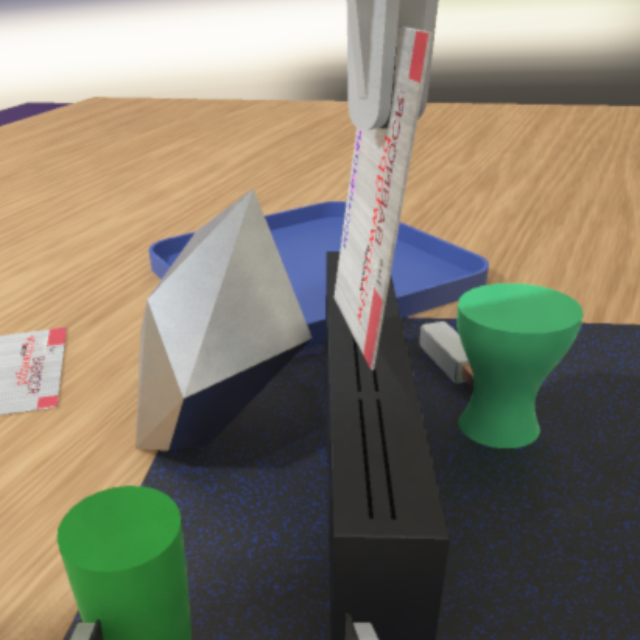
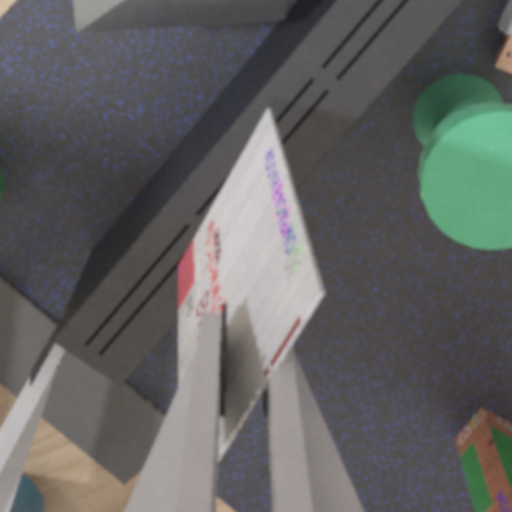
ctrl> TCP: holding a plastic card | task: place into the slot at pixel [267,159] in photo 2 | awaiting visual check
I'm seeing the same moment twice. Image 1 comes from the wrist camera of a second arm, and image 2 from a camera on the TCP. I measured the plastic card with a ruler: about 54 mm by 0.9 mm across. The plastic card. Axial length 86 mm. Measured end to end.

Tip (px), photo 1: (351, 330)
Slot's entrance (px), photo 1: (371, 349)
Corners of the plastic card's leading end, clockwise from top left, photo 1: (334, 299), (337, 299), (372, 367), (369, 367)
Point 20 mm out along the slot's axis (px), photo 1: (374, 295)
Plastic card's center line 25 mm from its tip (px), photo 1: (363, 255)
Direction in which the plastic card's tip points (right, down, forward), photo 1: [-0.04, 0.85, 0.53]
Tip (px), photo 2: (223, 189)
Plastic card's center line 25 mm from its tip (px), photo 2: (228, 235)
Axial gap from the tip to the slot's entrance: 12.7 mm
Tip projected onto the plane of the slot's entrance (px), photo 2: (226, 170)
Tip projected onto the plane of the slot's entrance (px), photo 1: (350, 364)
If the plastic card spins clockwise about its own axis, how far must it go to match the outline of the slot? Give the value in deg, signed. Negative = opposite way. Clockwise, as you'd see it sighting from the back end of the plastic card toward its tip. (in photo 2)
10
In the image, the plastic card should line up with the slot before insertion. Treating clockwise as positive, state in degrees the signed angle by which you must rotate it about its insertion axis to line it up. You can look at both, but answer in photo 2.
+10°
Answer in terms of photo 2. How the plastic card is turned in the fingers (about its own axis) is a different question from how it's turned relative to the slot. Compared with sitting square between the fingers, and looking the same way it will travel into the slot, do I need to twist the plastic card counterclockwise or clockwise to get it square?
counterclockwise
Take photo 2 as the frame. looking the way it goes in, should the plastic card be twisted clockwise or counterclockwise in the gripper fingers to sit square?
counterclockwise
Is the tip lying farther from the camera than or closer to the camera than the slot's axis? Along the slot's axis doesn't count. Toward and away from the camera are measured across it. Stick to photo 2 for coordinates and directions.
Farther
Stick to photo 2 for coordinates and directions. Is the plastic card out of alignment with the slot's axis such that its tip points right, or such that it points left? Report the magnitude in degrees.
7° left
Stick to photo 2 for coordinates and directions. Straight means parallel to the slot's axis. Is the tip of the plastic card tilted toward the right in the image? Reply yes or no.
no
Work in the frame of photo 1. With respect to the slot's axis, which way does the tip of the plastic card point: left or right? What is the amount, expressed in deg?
6° left
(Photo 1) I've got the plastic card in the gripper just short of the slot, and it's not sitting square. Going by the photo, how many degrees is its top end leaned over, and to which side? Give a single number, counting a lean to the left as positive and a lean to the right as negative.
-6°
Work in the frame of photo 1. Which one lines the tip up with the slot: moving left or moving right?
Right
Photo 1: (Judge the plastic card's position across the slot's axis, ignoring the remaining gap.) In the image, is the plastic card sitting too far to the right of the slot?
No
